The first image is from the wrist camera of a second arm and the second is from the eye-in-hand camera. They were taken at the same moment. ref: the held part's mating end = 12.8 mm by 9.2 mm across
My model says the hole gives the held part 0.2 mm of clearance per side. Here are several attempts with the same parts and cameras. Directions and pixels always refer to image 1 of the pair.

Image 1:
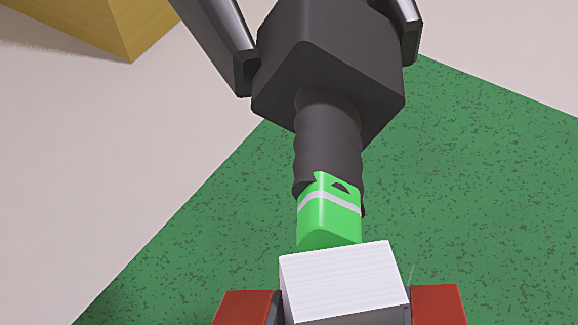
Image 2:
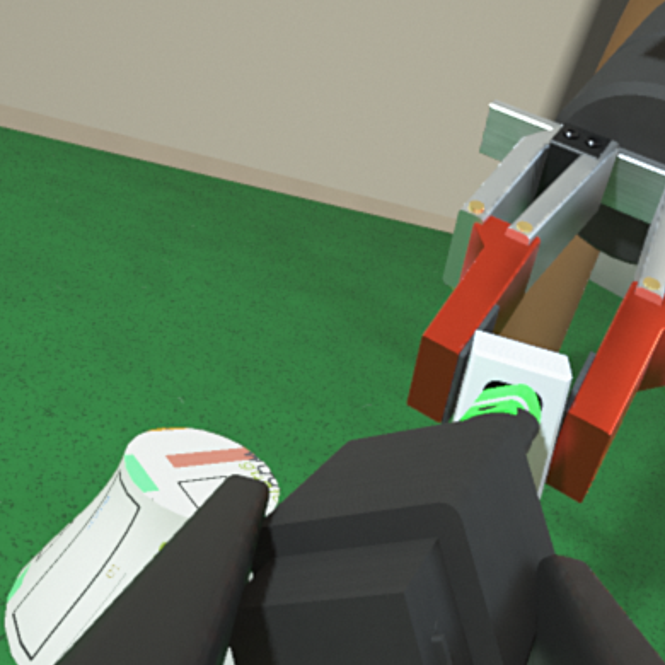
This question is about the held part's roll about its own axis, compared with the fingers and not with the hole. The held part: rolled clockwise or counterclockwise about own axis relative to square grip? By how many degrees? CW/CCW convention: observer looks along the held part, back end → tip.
counterclockwise, 32°
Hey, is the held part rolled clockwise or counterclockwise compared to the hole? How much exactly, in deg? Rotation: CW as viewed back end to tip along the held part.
counterclockwise, 31°
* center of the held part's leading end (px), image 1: (329, 247)
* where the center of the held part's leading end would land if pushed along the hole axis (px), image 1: (335, 268)
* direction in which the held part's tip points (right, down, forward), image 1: [0.08, 0.80, -0.59]

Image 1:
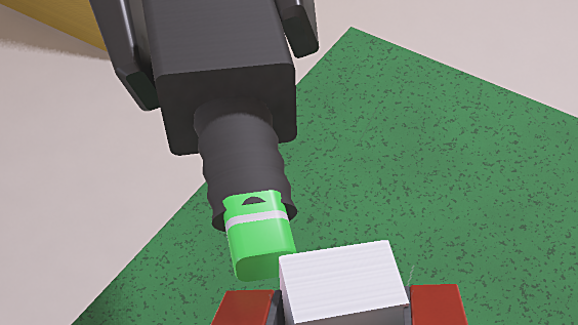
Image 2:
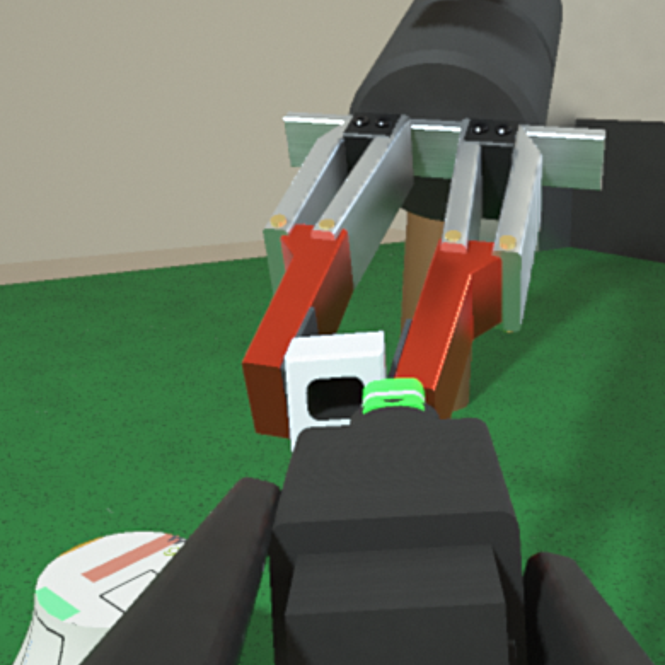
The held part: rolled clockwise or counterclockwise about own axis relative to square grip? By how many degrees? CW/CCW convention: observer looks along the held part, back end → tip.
counterclockwise, 17°
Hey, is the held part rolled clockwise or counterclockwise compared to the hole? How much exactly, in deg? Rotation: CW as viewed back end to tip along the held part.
clockwise, 1°
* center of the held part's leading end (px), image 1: (266, 266)
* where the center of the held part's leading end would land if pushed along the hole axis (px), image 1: (270, 282)
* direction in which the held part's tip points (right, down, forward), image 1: [0.29, 0.82, -0.50]

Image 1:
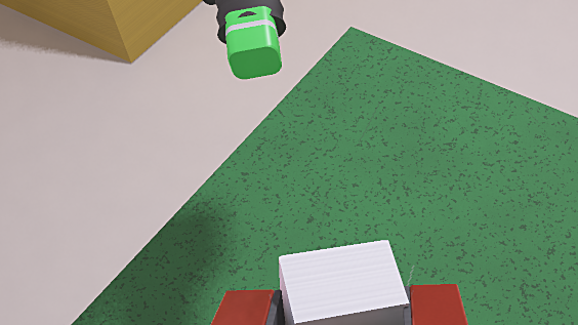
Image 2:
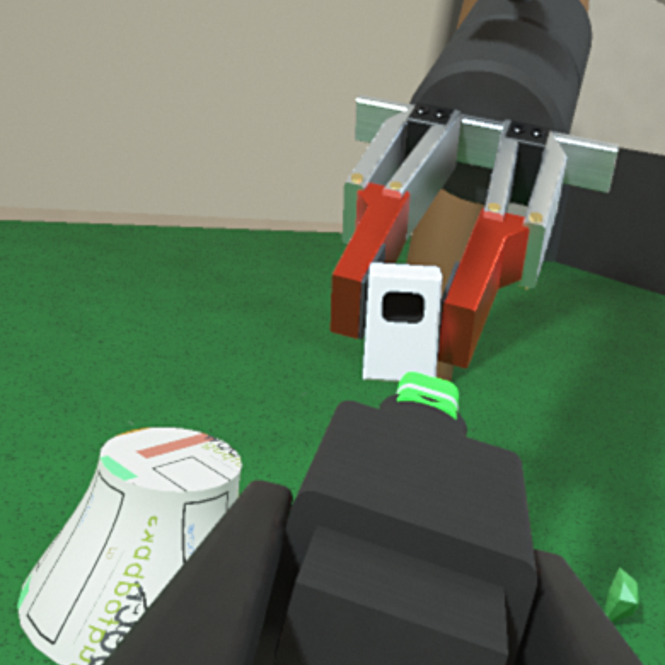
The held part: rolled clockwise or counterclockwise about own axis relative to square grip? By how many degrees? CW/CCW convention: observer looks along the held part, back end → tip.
clockwise, 1°
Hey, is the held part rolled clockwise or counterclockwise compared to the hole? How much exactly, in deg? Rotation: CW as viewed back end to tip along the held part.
clockwise, 12°
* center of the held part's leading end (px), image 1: (255, 63)
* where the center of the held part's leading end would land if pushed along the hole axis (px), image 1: (312, 283)
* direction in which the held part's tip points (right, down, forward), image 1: [0.19, 0.82, -0.54]
